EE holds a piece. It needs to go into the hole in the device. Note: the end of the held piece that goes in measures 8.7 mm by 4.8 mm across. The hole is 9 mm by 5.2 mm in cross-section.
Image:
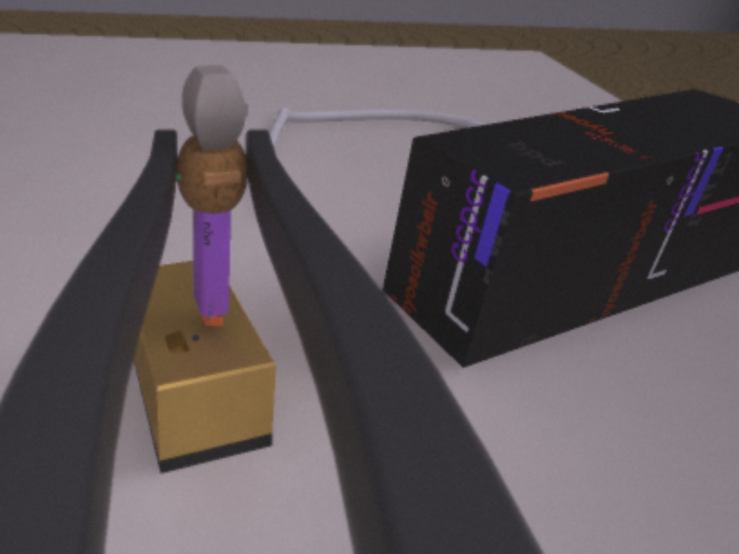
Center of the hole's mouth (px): (176, 342)
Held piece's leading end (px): (210, 317)
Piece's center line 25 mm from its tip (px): (211, 239)
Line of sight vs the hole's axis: 50°
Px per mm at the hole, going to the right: 3.8
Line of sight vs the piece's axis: 51°
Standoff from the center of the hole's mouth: 1.6 mm
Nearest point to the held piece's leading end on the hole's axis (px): (176, 337)
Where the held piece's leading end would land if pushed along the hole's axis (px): (210, 322)
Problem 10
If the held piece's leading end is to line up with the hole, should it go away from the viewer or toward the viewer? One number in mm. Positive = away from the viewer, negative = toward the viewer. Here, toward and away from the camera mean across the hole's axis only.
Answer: -8.1
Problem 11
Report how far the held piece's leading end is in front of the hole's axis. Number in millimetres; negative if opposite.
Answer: -8.1
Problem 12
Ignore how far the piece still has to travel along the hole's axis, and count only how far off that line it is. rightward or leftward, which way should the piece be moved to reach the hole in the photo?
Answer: leftward
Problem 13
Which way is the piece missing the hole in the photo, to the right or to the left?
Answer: It's missing it to the right.
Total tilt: 1°
